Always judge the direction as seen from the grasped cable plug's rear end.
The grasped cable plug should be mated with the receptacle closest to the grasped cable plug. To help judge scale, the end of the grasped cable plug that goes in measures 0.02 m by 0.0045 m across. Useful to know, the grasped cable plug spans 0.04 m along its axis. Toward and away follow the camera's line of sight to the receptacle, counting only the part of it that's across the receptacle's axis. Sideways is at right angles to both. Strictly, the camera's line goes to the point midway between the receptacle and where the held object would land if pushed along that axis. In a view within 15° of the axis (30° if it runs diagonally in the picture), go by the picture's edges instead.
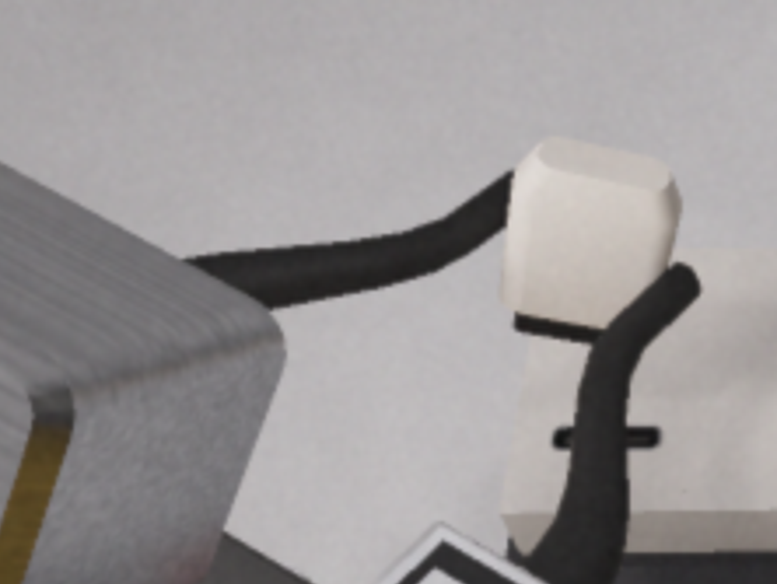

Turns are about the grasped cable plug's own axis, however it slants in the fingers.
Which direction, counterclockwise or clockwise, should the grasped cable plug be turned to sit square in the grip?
Clockwise
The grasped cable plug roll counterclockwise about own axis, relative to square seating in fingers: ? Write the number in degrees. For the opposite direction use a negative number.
28.2
